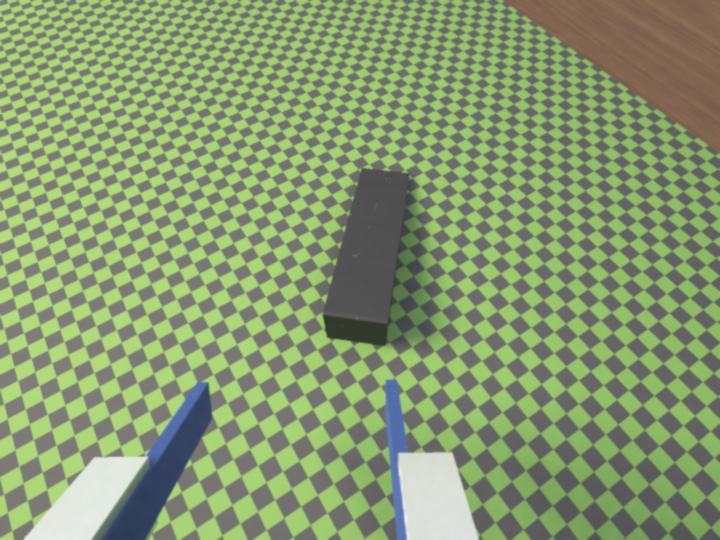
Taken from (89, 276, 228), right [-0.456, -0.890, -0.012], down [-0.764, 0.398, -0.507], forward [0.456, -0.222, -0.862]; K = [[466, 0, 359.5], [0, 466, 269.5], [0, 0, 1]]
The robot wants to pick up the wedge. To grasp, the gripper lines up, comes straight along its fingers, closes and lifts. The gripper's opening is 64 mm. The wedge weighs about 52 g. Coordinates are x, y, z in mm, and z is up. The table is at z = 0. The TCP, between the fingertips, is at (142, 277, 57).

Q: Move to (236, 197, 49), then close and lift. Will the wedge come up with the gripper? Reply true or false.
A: false

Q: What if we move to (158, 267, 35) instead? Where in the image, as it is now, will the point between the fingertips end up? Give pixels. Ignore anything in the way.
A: (310, 366)

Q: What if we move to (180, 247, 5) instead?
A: (335, 332)

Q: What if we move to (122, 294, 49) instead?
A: (277, 476)

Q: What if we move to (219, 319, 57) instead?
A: (134, 281)

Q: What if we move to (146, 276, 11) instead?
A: (309, 415)

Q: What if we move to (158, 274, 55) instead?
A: (289, 358)

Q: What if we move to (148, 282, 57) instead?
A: (279, 387)

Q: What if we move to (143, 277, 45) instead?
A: (300, 401)
